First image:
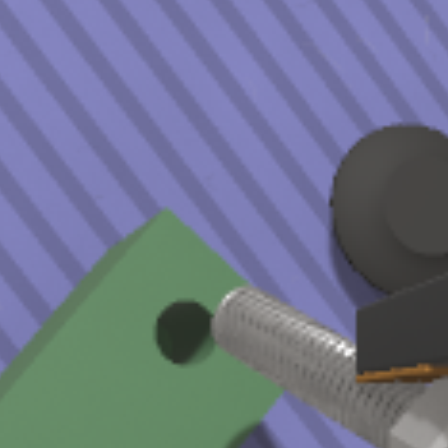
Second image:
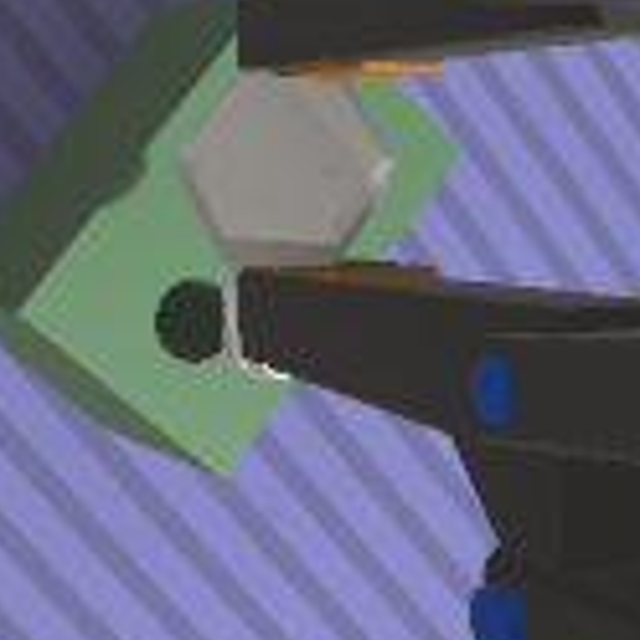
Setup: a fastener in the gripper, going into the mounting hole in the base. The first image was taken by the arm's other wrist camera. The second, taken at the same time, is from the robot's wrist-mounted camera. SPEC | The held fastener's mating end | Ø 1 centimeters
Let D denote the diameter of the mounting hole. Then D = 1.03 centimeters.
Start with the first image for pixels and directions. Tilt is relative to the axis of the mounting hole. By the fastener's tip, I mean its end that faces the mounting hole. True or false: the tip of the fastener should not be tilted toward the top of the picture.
True

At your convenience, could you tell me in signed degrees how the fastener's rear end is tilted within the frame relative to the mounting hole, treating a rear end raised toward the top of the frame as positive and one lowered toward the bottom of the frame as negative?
-31°
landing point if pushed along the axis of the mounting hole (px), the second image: (187, 321)

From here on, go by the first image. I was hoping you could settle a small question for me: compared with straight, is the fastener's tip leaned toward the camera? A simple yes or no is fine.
Yes

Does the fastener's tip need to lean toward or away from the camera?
It needs to lean away from the camera.
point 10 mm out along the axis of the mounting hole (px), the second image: (228, 327)
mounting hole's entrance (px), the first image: (186, 333)
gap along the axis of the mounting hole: 2.30 cm
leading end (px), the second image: (267, 338)
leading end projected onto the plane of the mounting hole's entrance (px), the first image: (193, 333)
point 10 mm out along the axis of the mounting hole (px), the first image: (205, 326)
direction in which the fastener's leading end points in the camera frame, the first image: [-0.68, -0.42, 0.60]
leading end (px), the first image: (239, 317)
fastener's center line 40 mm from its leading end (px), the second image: (283, 179)
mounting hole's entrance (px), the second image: (195, 320)

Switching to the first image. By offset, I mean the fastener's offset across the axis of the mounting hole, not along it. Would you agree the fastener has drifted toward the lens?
No
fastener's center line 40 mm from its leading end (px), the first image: (443, 441)
